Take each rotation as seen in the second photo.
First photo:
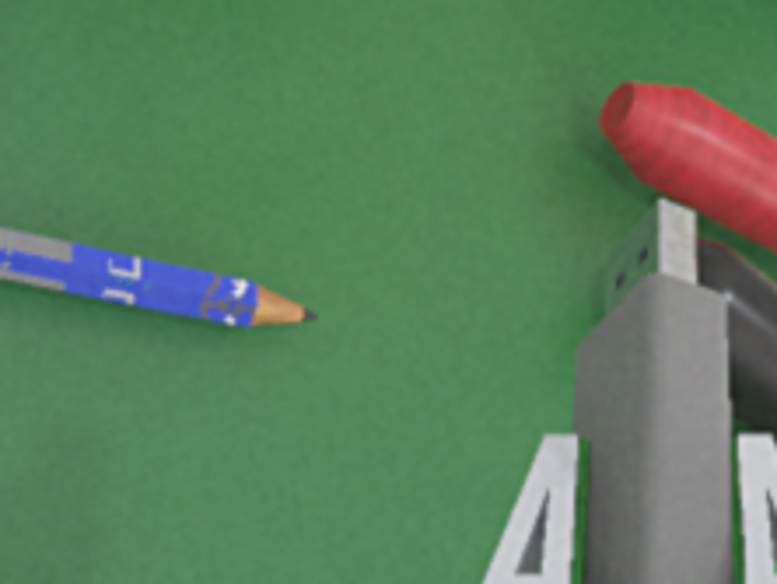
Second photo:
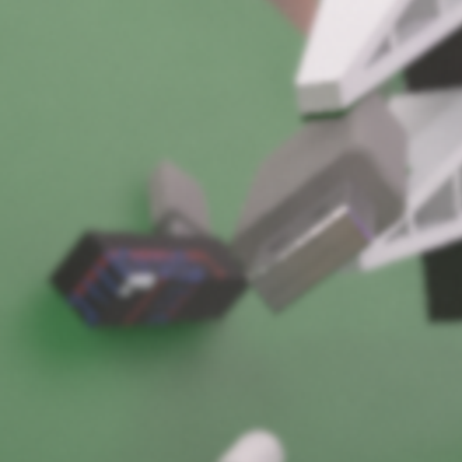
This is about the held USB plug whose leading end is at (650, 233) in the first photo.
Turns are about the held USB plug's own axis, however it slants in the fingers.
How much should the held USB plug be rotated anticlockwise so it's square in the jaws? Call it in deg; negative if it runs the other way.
-30.1
